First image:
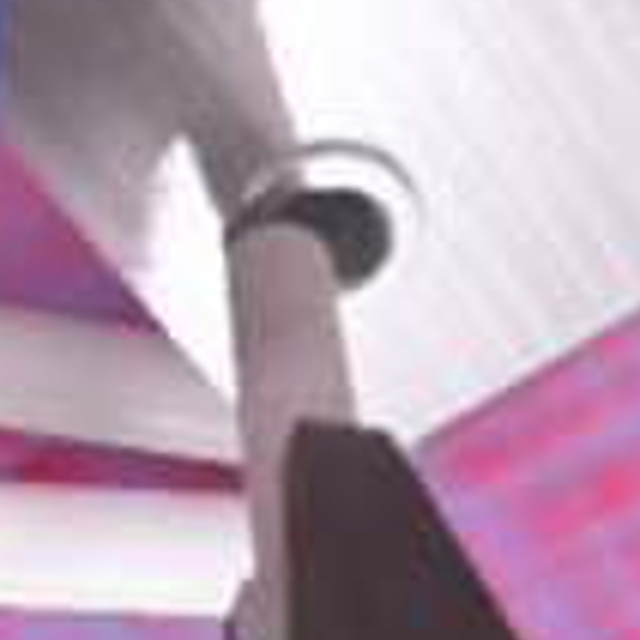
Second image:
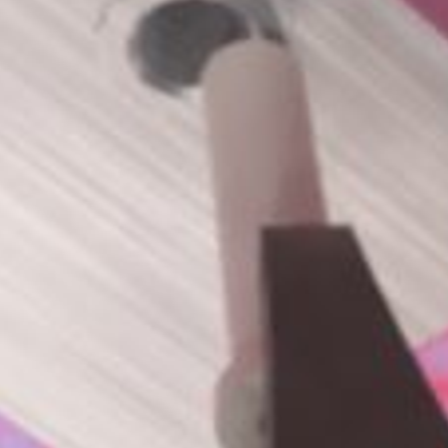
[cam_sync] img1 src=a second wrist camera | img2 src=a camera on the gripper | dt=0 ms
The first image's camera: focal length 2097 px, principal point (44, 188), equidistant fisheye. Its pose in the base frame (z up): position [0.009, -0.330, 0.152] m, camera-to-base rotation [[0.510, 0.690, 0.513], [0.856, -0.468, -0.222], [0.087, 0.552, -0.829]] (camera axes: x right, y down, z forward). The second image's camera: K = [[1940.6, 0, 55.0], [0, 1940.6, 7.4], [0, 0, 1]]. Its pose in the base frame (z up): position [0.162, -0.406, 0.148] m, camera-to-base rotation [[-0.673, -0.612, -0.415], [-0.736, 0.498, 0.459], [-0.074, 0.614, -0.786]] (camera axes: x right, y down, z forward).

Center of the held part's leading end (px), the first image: (276, 269)
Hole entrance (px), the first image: (325, 244)
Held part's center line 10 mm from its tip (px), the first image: (290, 365)
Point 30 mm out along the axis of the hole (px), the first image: (425, 542)
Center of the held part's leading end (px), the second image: (252, 81)
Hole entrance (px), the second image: (194, 49)
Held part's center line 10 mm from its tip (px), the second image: (264, 171)
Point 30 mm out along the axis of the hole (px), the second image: (186, 358)
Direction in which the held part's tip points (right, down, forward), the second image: [0.00, -0.58, 0.82]
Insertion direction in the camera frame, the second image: [0.07, -0.61, 0.79]
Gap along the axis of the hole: 4 mm
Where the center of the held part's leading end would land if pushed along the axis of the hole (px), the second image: (252, 50)
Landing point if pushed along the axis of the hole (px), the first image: (267, 238)
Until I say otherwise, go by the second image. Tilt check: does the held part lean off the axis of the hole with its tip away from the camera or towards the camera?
Away
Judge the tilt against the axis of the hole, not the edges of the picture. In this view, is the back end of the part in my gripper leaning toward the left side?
No
